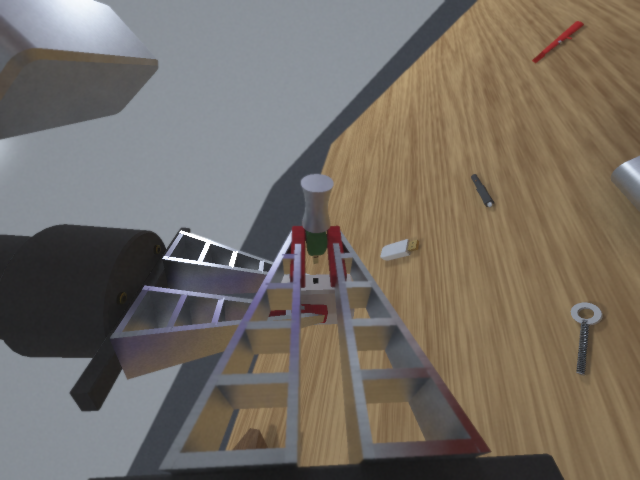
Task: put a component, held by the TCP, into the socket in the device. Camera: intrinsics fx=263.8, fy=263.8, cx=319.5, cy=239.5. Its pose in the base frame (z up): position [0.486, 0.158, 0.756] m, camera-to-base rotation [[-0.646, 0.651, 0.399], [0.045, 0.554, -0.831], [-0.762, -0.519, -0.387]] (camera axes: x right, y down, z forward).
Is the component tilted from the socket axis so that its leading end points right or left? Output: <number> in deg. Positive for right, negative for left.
-1.1
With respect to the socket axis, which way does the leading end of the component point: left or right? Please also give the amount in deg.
1.1 degrees left
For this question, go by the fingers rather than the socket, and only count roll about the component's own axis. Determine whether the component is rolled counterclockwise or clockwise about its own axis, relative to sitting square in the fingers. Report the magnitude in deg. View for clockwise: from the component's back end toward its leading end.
Hard to tell from this view: somewhere between 30.0 degrees clockwise and 13.0 degrees counterclockwise. A closer look or another angle would help.
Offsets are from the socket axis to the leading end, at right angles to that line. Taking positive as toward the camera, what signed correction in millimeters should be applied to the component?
+2 mm
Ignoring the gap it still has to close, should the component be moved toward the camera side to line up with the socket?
Yes
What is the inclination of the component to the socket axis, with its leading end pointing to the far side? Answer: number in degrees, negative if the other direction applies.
+11.0
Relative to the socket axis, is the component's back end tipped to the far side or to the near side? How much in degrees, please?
11.0 degrees to the near side
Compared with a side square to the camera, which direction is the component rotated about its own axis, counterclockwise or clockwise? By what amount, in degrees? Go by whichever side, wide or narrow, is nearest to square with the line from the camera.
Hard to tell from this view: somewhere between 24.0 degrees clockwise and 19.0 degrees counterclockwise. I'd look again from closer, or from another side.
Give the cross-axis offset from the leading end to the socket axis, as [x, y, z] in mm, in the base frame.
[0.0, 2.1, 0.0]
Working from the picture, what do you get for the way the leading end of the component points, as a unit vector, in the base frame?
[0.76, -0.18, -0.62]
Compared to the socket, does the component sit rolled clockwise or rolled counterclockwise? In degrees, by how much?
Hard to tell from this view: probably between 26.0 degrees clockwise and 16.0 degrees counterclockwise. A closer look or another angle would help.
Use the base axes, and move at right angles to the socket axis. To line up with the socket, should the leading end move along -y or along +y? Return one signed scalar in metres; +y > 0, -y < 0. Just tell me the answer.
+0.002
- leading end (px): [315, 260]
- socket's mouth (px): [315, 280]
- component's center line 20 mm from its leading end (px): [316, 230]
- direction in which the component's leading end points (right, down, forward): [-0.03, 0.72, 0.70]
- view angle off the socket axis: 48.1 degrees
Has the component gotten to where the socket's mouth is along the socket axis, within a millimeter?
no
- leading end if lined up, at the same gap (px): [315, 263]
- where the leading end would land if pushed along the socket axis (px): [315, 277]
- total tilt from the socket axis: 11.1 degrees
